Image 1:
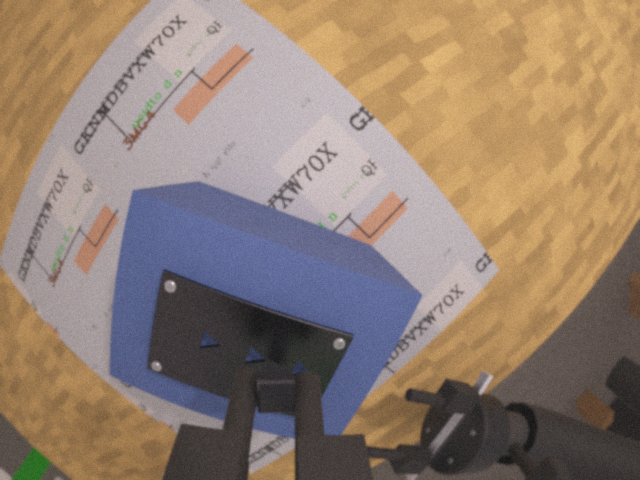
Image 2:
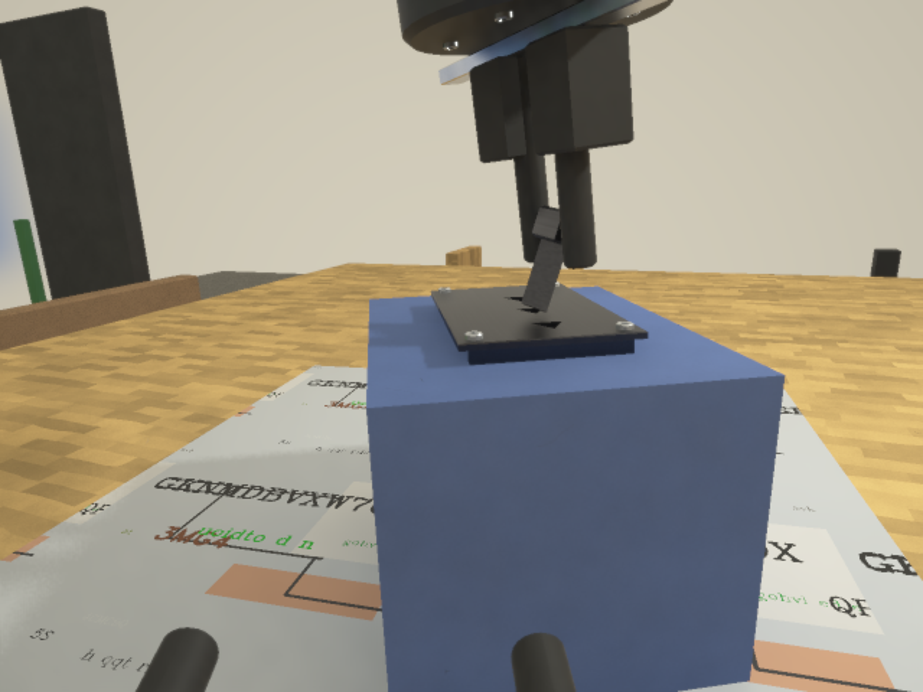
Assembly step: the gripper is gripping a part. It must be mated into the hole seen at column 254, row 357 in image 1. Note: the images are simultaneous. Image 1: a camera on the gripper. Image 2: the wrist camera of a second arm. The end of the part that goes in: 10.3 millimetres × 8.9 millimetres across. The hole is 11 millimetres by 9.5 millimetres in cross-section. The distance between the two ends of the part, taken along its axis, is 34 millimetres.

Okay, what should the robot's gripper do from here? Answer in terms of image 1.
Tilt the part's rear end 3 degrees to the left and 18 degrees away from the viewer, pivoting on its tip. Twist it 18 degrees clockwise, as seen from its rear end. Shift the part 0.94 cm to the left and 0.24 cm toward the viewer. Then guide it straight in.
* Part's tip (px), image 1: [273, 367]
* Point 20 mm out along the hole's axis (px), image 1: [249, 384]
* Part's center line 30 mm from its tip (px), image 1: [275, 393]
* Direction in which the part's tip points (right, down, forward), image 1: [-0.18, 0.08, 0.98]
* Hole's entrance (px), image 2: [532, 310]
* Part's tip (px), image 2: [537, 308]
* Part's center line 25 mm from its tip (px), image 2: [559, 238]
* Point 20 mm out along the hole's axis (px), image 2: [532, 255]
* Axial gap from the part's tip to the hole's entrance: 0.26 cm
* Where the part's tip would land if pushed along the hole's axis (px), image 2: [537, 315]
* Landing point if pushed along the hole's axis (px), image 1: [273, 364]
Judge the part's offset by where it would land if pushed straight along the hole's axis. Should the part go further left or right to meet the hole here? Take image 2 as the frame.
left
